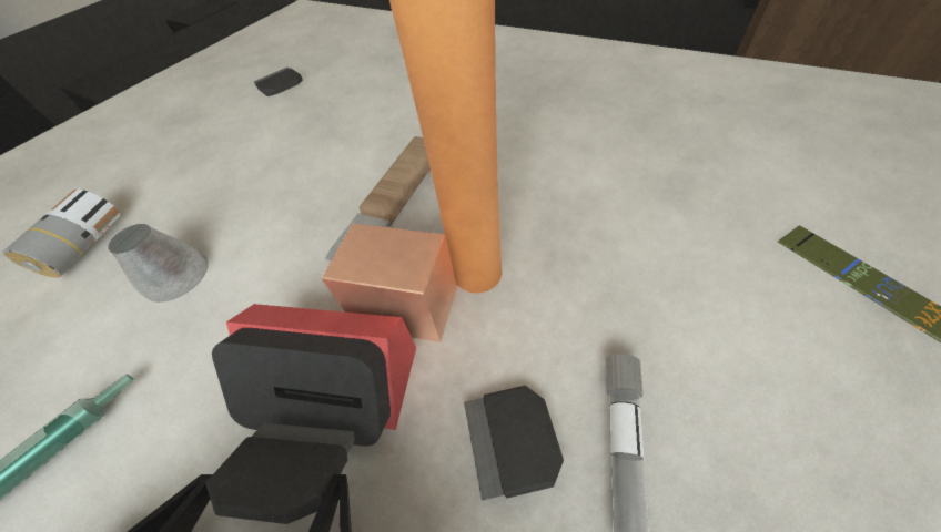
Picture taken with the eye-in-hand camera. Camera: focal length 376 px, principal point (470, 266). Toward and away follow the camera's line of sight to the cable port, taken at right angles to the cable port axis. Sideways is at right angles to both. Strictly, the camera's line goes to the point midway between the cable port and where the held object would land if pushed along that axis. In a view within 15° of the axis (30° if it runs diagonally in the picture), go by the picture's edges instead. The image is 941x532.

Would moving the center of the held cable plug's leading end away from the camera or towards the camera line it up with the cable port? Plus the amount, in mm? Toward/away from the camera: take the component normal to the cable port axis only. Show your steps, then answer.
Leading end at (308, 431), cable port at (317, 397)
Gap along the axis ≈ 7.0 mm
Pushed straight in, it lands at (319, 417)
Its miss has a component of 15.0 px away from the camera
Scale that way ≈ 1.86 px/mm
Offset = 15.0 / 1.86 = 8.1 mm
So: towards, 8.1 mm

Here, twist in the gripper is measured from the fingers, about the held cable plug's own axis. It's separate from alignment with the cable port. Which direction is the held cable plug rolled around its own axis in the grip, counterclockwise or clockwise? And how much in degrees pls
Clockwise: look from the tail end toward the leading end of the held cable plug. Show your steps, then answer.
Across its leading end, its midline runs from (264, 427) to (354, 435)
Square in the fingers, that would run from (264, 427) to (354, 435)
So it's rolled about 0°
So: 0°

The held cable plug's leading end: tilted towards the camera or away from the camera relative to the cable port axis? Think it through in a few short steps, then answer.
If it were straight, the held cable plug would be seen about 55° from end-on
It's seen about 50° from end-on
Its tail end leans 55 - 50 = 5° towards the camera, so its leading end points away from the camera
So: away
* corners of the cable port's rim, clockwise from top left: (273, 386), (361, 398), (362, 408), (275, 397)
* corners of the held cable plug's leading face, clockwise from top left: (263, 422), (353, 430), (354, 440), (265, 431)
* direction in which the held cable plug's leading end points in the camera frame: [0.11, -0.32, 0.94]
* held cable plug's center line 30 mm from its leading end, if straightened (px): (250, 509)
